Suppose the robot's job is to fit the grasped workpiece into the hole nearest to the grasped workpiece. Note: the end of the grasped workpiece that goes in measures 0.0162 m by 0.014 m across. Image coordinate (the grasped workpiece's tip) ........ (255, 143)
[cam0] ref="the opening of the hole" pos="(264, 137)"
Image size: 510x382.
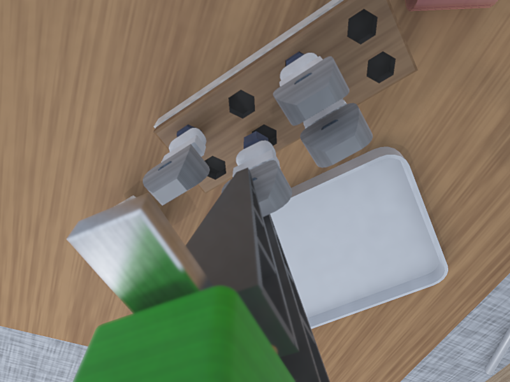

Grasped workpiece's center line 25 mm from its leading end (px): (256, 162)
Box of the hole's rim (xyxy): [251, 124, 276, 150]
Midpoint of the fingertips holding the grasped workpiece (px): (251, 188)
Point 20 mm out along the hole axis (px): (265, 151)
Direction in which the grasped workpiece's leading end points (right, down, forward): [0.00, -0.51, 0.86]
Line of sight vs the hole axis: 23 degrees
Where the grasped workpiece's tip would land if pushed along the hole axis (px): (255, 140)
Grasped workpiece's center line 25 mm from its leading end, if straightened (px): (256, 162)
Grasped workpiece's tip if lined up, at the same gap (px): (264, 140)
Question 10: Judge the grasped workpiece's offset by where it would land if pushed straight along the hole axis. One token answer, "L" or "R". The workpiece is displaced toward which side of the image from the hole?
L
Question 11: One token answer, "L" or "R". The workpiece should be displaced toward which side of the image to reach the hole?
R
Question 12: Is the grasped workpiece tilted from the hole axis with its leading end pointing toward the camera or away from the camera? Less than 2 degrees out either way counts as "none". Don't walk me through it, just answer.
none
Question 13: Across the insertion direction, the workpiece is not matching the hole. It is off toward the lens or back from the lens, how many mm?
Back from the lens, 1.6 mm.
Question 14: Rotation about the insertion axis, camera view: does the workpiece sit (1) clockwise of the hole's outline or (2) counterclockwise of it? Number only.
1
